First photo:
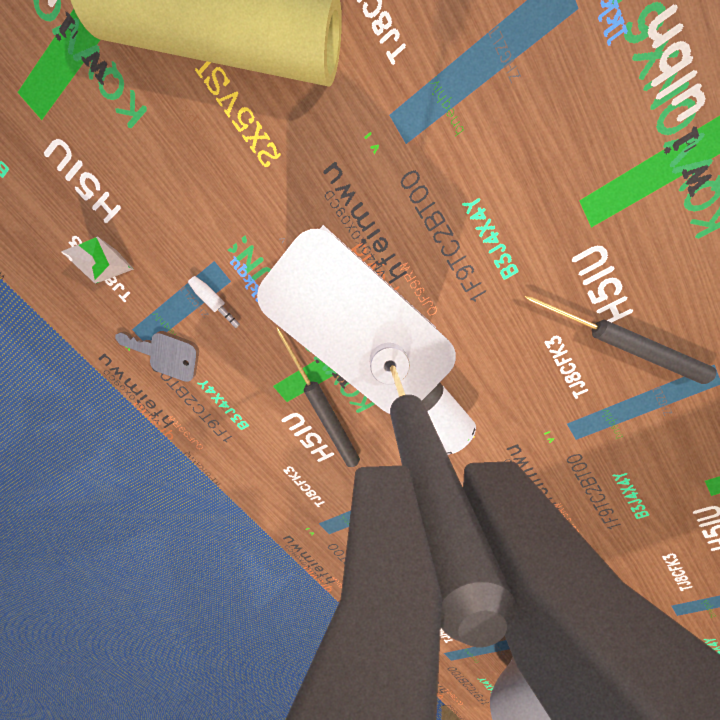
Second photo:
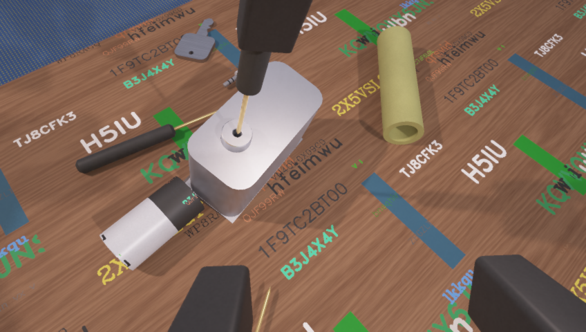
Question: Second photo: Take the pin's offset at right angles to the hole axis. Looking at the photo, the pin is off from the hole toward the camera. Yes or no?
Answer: Yes

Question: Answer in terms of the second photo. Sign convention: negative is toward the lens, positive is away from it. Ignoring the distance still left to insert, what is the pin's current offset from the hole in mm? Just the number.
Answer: -0.6
